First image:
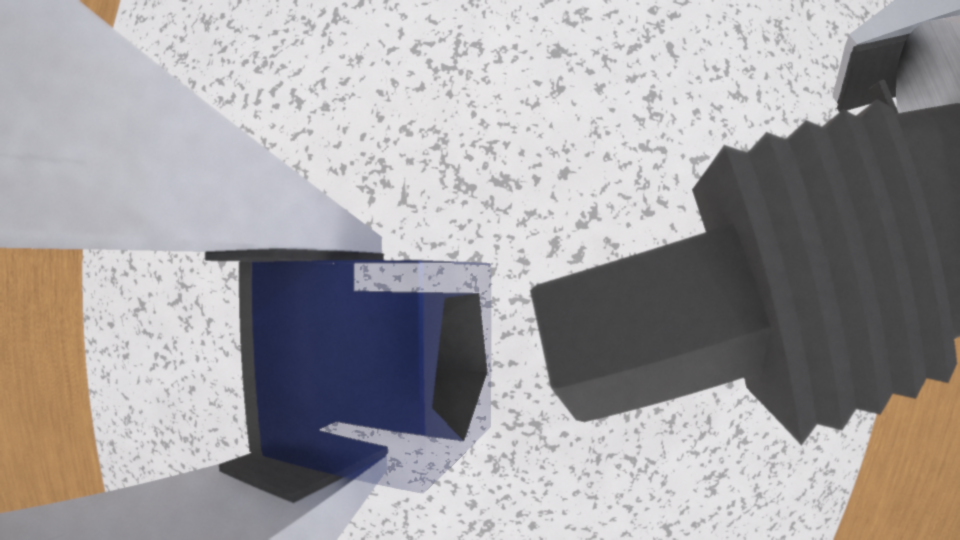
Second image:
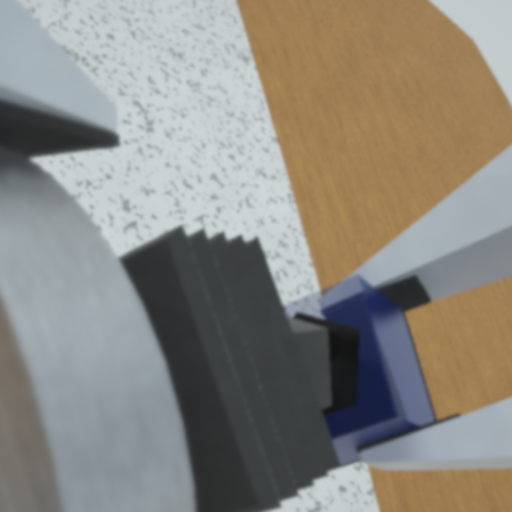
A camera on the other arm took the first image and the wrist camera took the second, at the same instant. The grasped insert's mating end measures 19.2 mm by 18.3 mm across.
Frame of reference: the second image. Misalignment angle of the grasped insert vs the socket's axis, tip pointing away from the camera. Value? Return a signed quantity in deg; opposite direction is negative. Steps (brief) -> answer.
Tip at (283, 367)
50 mm back along its center line: (93, 411)
If it were straight, that would be at (70, 275)
The difference has a component of 60.9 px closer to the camera
At about 6.93 px/mm, that's 60.9 / 6.93 = 8.8 mm
Its rear end leans asin(8.8 / 50) = 10° that way, so its tip points farther from the camera
So: +10

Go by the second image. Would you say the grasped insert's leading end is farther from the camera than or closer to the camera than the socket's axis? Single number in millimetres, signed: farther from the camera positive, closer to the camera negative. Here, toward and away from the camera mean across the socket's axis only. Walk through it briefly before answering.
The second image: tip at (283, 367), socket at (311, 368)
The first image: tip at (555, 348), socket at (463, 362)
Let g be the gap along the axis, d the offset away from the second image's camera, and s the offset downward in the second image
s ≈ 1.8 mm
In the second image it looks 4.1 mm out along the axis: 0.46 g + 0.89 d - 0.01 s = 4.1
In the first image it looks 11.3 mm out along the axis: 0.94 g + 0.3 d + 0.17 s = 11.3
Solving: g = 12.2 mm, d = -1.7 mm
So: -1.7

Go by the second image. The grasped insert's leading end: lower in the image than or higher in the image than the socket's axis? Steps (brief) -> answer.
Tip at (283, 367), socket at (311, 368)
Gap along the axis ≈ 12.2 mm
Pushed straight in, it lands at (315, 380)
Its miss has a component of 10.1 px down in the image
Scale that way ≈ 5.74 px/mm
Offset = 10.1 / 5.74 = 1.8 mm
So: Lower

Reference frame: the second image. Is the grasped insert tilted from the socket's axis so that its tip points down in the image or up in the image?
Up
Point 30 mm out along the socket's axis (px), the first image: (698, 371)
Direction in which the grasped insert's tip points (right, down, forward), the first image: [-0.91, 0.29, 0.28]
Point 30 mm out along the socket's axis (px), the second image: (221, 327)
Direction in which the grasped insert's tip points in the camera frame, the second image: [0.42, 0.00, 0.91]
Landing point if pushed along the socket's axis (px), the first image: (463, 344)
